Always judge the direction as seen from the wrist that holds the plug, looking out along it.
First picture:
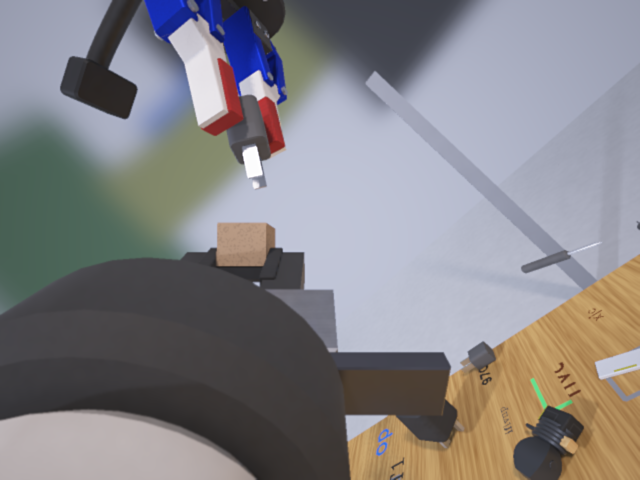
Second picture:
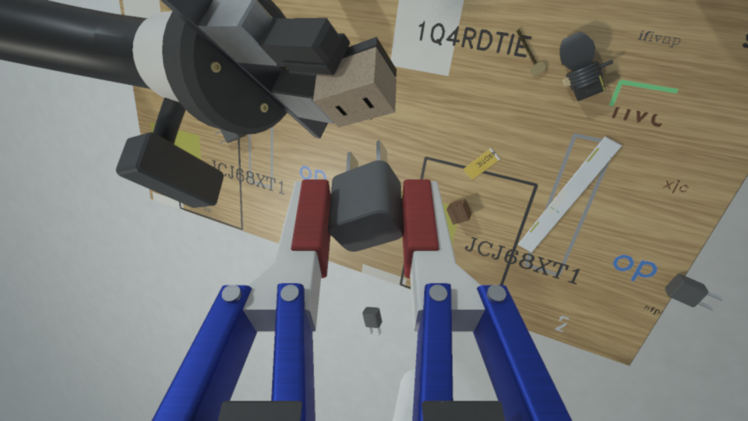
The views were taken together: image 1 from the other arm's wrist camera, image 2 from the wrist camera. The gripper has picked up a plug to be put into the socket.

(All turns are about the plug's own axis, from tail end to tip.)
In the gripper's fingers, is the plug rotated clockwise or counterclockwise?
counterclockwise
